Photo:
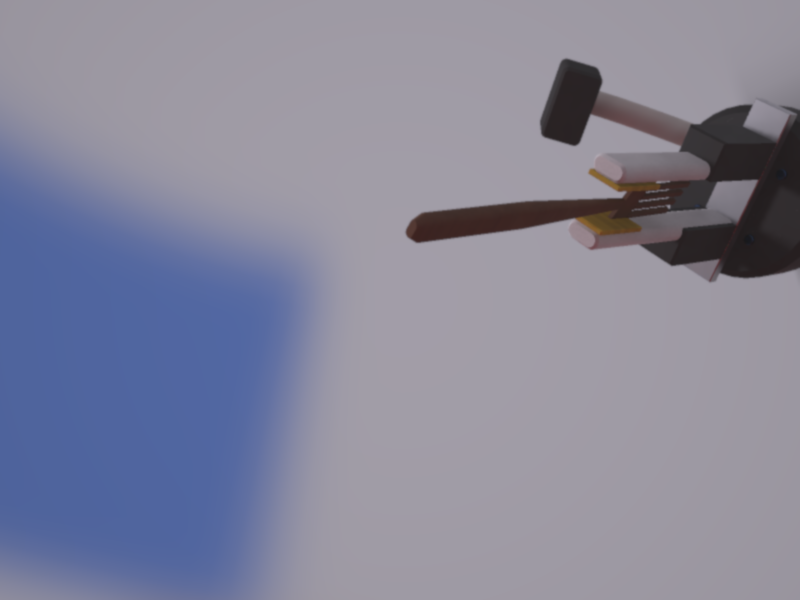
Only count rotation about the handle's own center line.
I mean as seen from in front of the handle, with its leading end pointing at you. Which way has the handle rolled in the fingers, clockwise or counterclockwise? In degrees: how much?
18° clockwise
